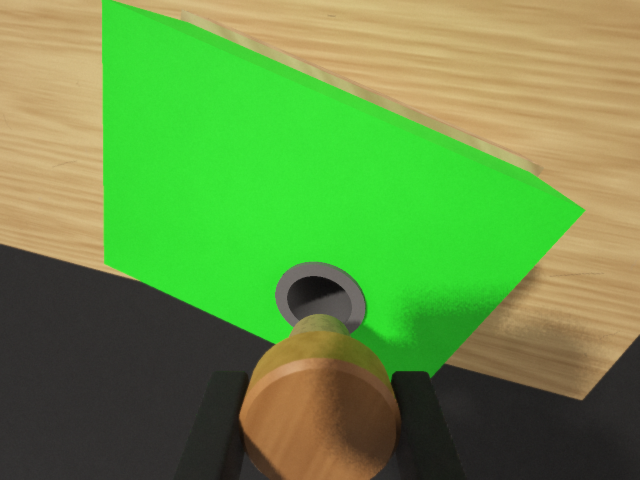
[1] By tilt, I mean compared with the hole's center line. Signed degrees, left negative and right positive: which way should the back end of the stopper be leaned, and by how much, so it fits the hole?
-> -8.9°
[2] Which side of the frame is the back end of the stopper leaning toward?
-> Right
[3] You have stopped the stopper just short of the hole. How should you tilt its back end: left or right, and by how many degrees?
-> Left, 8.9°
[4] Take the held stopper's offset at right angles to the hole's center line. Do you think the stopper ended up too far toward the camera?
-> Yes
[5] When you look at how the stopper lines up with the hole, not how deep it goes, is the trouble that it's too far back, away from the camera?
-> No
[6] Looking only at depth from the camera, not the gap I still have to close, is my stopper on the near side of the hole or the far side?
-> It's on the near side.
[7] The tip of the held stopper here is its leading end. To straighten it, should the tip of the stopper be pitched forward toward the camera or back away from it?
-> The tip should be pitched forward toward the camera.
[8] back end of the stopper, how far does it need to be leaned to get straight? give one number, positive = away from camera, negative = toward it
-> +16.8°
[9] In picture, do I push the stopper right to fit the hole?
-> No
